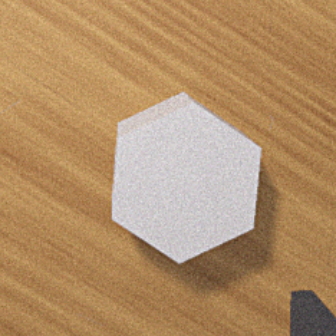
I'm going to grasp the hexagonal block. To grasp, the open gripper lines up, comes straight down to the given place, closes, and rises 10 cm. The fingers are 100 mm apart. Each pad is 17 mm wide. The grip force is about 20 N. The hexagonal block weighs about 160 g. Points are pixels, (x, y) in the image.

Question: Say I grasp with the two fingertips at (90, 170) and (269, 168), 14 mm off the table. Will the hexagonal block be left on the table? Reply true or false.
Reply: false
